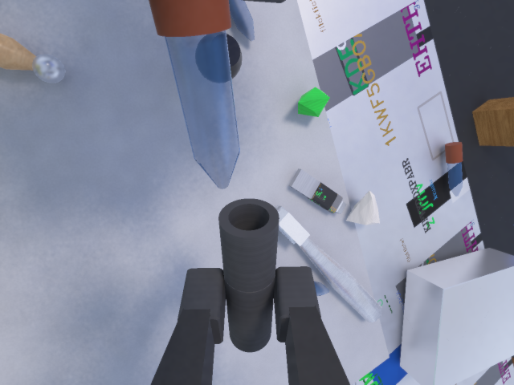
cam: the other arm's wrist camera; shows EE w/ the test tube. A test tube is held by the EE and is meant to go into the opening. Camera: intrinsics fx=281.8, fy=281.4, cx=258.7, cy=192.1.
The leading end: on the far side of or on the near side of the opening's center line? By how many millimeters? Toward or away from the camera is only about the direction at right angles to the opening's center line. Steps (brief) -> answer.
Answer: Leading end at (223, 185), opening at (248, 216)
Gap along the axis ≈ 11.3 mm
Pushed straight in, it lands at (226, 226)
Its miss has a component of 8.7 px to the near side
Scale that way ≈ 2.8 px/mm
Offset = 8.7 / 2.8 = 3.1 mm
Answer: 3.1 mm to the near side

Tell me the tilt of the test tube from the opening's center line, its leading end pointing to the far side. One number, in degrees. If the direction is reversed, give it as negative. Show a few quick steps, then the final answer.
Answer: If it were straight, the test tube would be seen about 56° from end-on
It's seen about 54° from end-on
Its tail end leans 56 - 54 = 2° to the near side, so its leading end points to the far side
Answer: +2
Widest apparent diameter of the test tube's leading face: 11 px
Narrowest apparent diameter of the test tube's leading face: 6 px
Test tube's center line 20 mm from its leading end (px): (205, 88)
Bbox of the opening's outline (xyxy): [228, 203, 269, 230]
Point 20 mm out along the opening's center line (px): (248, 140)
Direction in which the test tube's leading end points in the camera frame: [0.06, 0.78, 0.62]
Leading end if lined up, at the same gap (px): (248, 176)
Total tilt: 5°
